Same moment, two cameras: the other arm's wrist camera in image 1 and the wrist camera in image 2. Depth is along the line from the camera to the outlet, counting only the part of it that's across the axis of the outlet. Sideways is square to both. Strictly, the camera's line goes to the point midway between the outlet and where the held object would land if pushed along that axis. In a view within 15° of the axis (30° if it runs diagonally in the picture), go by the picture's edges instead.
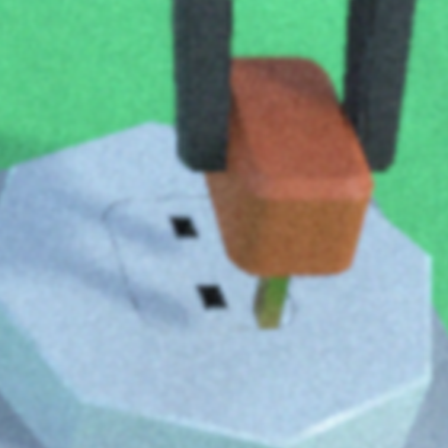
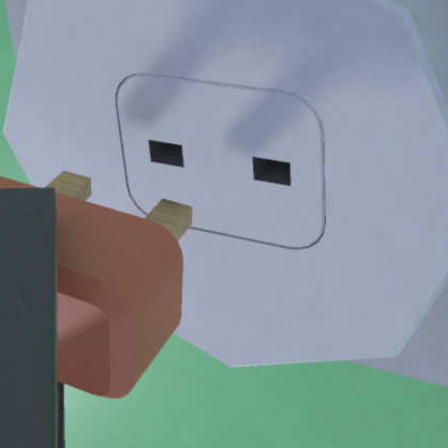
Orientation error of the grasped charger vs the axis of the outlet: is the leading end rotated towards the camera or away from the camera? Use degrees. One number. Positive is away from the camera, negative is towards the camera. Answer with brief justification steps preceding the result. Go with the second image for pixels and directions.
Leading end at [127, 195]
20 mm back along its center line: [75, 249]
If it were straight, that would be at [74, 252]
The difference has a component of 3.2 px towards the camera
At about 3.67 px/mm, that's 3.2 / 3.67 = 0.9 mm
Its tail end leans asin(0.9 / 20) = 3° that way, so its leading end points away from the camera
=> 3
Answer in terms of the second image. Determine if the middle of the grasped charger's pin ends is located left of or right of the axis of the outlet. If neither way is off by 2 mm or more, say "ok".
Left
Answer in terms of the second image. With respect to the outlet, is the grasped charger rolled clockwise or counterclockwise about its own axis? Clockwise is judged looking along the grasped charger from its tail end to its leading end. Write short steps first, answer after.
Across its leading end, its midline runs from [65, 177] to [193, 214]
Matched to the outlet, that would run from [65, 183] to [193, 207]
So it's rolled about 6° clockwise
=> Clockwise
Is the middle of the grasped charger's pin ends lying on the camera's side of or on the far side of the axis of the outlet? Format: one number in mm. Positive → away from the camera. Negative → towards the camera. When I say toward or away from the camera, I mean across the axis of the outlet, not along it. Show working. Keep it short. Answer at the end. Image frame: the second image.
The second image: leading end at [127, 195], outlet at [217, 162]
The first image: leading end at [253, 282], outlet at [197, 261]
Let g be the gap along the axis, d the offset away from the second image's camera, and s the offset to the right in the second image
s ≈ -8.8 mm
In the second image it looks 16.2 mm out along the axis: 0.64 g + 0.77 d + 0.03 s = 16.2
In the first image it looks -1.5 mm out along the axis: 0.77 g - 0.16 d + 0.62 s = -1.5
Solving: g = 8.2 mm, d = 14.6 mm
=> 14.6
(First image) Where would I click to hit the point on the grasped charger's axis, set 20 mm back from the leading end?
[270, 205]
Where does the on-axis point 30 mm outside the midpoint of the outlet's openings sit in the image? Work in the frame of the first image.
[225, 149]
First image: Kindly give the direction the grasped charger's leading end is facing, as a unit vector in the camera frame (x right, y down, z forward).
[-0.05, 0.77, 0.64]
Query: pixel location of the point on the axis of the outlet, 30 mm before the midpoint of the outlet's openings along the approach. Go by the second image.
[144, 249]
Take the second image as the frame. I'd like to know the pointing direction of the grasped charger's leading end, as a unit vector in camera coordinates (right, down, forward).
[0.47, -0.45, 0.76]
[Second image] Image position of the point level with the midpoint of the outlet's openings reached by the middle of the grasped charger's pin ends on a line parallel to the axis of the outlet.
[146, 174]
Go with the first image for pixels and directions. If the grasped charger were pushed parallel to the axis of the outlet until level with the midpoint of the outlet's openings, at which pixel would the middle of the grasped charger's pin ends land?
[245, 312]
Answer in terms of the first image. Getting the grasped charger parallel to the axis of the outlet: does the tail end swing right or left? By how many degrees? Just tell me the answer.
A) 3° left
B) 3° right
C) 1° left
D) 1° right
B
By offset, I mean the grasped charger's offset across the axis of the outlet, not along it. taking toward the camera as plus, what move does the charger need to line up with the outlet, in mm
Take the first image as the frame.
-11.8 mm
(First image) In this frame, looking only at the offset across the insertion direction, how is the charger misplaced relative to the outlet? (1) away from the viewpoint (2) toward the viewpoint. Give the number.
2
